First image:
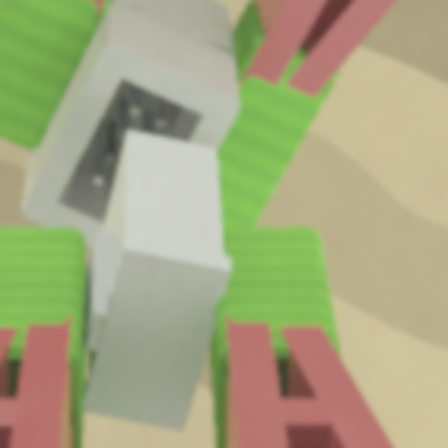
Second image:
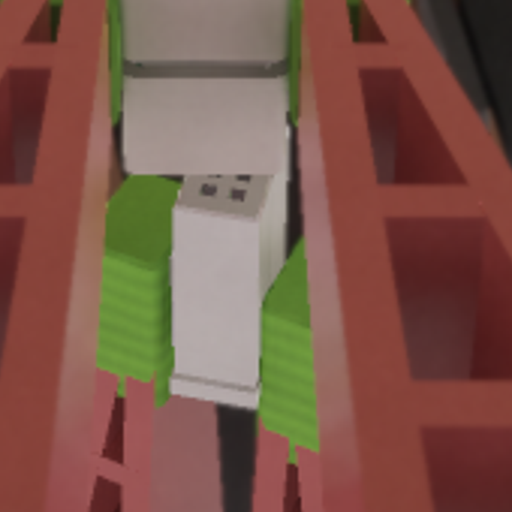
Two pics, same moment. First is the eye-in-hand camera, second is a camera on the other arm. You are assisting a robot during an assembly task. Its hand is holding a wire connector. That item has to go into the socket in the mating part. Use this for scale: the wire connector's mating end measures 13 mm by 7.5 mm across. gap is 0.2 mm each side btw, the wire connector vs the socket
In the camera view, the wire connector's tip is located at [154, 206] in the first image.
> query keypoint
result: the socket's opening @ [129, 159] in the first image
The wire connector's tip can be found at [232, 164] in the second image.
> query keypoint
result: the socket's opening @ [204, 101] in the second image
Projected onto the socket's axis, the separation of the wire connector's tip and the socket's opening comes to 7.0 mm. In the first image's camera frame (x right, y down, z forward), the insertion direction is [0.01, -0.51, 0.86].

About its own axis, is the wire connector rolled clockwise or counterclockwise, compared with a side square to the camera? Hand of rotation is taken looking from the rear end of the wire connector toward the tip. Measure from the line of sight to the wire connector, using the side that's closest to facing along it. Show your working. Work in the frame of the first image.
Across its tip, its midline runs from [110, 197] to [197, 215]
Square to the camera, that would run from [109, 206] to [198, 205]
So it's rolled about 13° clockwise
=> clockwise
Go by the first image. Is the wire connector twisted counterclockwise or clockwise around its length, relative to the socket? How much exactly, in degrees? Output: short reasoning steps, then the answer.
Across its tip, its midline runs from [110, 197] to [197, 215]
Matched to the socket, that would run from [114, 188] to [193, 223]
So it's rolled about 13° counterclockwise
=> 13 deg counterclockwise
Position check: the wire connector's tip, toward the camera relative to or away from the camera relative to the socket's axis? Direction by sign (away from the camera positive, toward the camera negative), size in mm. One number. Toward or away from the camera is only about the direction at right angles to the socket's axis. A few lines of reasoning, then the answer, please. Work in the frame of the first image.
The first image: tip at [154, 206], socket at [129, 159]
The second image: tip at [232, 164], socket at [204, 101]
Let g be the gap along the axis, d the offset away from the first image's camera, and s the offset to the right in the first image
s ≈ 2.2 mm
In the first image it looks 3.9 mm out along the axis: 0.43 g + 0.9 d - 0.01 s = 3.9
In the second image it looks 5.4 mm out along the axis: 0.77 g - 0.57 d + 0.27 s = 5.4
Solving: g = 7.0 mm, d = 1.0 mm
=> 1.0
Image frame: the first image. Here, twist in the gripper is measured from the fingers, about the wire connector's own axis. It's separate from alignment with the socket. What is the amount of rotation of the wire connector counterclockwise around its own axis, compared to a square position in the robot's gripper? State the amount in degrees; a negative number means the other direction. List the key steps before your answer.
Across its tip, its midline runs from [110, 197] to [197, 215]
Square in the fingers, that would run from [109, 206] to [198, 205]
So it's rolled about 13° clockwise
=> -13
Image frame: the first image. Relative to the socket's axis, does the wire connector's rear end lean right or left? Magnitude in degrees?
0 deg
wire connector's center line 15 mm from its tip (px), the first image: [154, 294]
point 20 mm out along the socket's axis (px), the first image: [126, 270]
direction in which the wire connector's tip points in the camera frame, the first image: [0.01, -0.51, 0.86]
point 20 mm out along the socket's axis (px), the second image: [204, 271]
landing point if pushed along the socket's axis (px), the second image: [233, 101]
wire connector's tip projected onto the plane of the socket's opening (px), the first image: [154, 169]
